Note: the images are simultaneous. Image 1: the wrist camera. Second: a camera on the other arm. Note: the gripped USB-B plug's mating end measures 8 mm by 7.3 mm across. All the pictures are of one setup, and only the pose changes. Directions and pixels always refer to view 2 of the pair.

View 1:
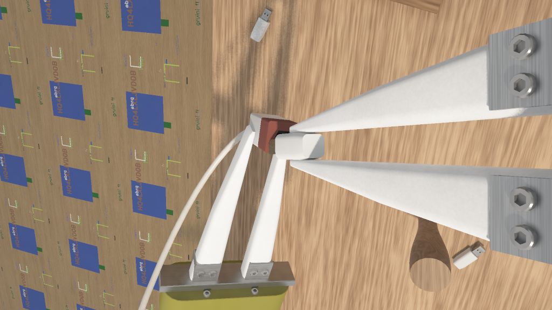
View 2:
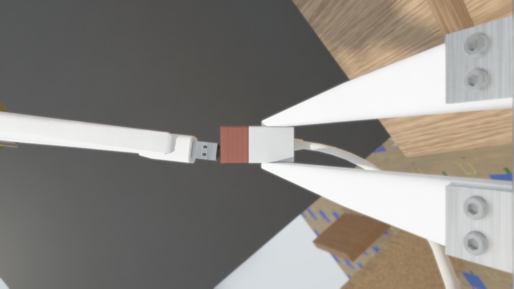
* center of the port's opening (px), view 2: [220, 144]
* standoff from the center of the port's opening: 1.1 mm

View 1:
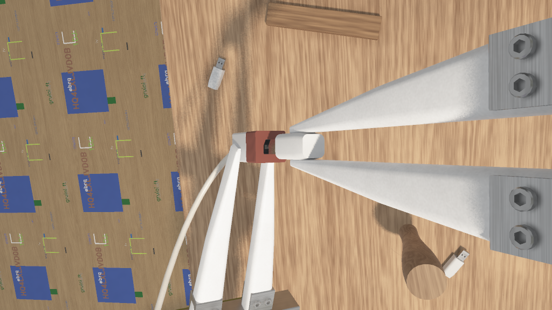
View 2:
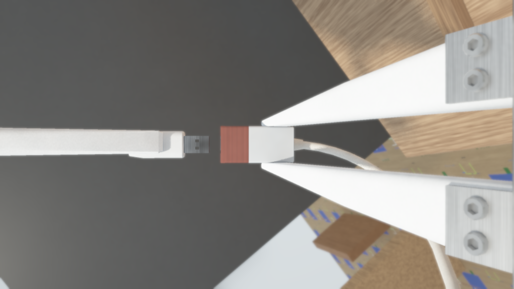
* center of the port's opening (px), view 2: [220, 144]
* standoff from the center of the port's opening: 5.4 mm

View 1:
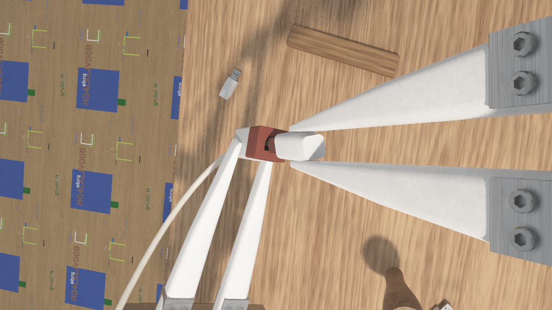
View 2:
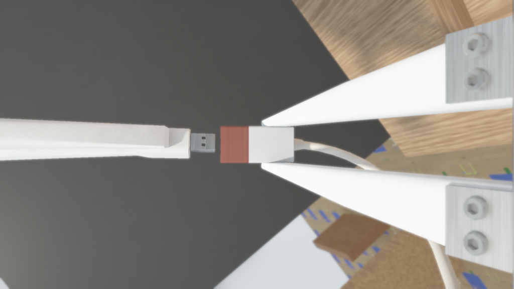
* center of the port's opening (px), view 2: [220, 144]
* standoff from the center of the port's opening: 2.6 mm

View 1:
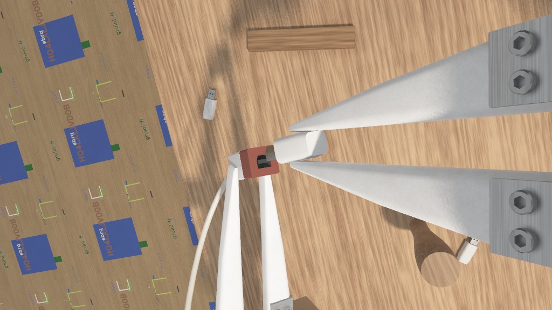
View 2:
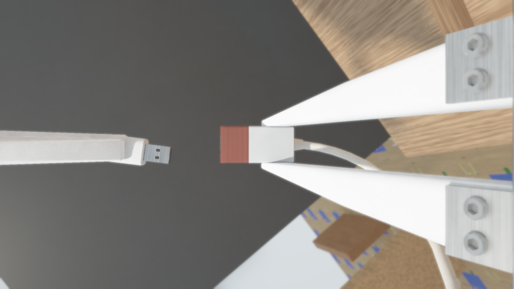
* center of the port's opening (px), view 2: [220, 144]
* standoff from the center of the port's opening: 24.2 mm
